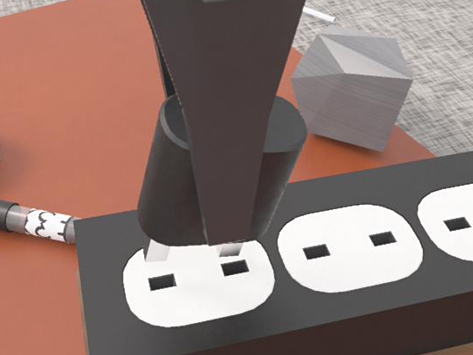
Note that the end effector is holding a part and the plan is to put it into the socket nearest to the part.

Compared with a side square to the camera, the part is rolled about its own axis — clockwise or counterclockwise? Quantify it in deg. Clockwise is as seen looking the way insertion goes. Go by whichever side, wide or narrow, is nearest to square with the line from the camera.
Counterclockwise, 26.4 degrees
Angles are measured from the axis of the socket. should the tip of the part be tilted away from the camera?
no
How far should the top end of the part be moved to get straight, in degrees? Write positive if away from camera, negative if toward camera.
+10.4°
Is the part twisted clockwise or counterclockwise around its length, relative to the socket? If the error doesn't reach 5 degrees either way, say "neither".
neither
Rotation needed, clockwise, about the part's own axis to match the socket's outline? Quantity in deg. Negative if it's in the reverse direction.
1.2
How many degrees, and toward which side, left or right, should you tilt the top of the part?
13.8 degrees, left
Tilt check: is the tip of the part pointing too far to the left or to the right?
left
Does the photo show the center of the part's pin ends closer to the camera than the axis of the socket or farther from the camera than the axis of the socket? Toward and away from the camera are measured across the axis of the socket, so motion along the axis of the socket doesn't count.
Farther
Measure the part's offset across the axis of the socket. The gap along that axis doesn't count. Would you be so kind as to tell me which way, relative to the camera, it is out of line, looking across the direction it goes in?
Away from the camera
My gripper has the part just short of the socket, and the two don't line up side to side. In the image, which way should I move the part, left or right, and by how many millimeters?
Right, 1.8 mm
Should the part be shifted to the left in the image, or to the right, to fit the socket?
It should be shifted to the right.
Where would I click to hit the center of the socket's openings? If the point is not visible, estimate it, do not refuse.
[198, 274]
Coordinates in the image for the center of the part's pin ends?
[191, 254]
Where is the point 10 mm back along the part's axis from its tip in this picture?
[198, 234]
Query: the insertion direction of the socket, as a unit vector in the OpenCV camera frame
[-0.02, 0.78, 0.62]
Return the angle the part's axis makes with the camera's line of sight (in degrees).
37.4 degrees
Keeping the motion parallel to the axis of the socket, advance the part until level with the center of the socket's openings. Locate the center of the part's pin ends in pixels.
[192, 270]
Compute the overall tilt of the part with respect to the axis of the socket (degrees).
17.2 degrees
